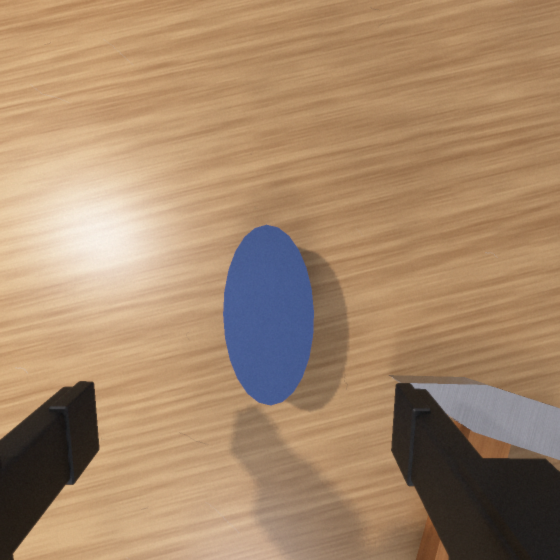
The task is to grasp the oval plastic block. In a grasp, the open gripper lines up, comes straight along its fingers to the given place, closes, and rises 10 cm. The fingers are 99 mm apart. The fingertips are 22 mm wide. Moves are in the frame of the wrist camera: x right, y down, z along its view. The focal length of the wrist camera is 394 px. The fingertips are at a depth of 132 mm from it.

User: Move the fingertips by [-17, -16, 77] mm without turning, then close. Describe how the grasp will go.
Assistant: It's held firmly, and lifts cleanly.

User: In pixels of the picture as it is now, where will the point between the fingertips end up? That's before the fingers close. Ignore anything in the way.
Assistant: [225, 337]

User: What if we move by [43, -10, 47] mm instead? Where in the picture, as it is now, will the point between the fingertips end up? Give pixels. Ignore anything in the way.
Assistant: [349, 358]

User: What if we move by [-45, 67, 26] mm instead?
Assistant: [139, 559]

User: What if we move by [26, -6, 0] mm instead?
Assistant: [322, 399]

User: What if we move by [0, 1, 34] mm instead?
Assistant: [252, 391]

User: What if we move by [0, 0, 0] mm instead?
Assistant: [245, 417]

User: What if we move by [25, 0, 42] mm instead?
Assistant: [310, 383]

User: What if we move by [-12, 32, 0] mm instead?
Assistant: [209, 511]

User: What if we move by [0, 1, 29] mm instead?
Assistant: [251, 395]
